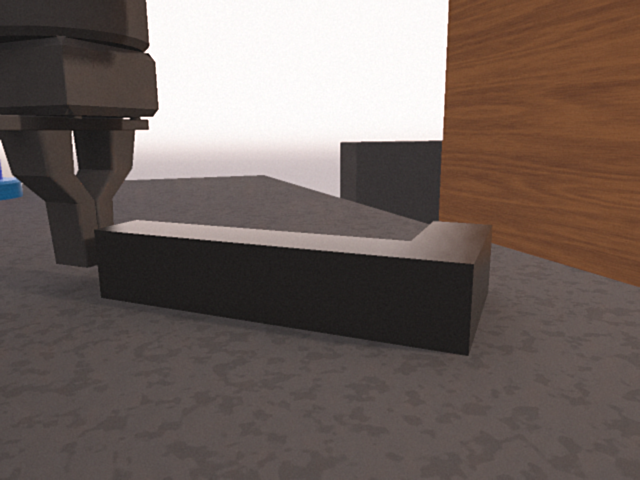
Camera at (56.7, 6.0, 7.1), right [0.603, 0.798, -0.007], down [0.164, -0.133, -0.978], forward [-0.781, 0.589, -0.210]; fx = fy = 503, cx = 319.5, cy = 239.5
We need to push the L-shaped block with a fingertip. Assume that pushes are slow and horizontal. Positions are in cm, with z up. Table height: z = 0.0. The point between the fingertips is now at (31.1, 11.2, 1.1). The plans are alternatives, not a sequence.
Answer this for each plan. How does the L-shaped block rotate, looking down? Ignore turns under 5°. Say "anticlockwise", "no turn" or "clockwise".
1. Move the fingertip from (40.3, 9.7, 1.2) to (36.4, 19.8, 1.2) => clockwise
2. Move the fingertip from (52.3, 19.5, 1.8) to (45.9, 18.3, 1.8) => no turn
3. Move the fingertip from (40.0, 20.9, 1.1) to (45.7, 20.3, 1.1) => clockwise
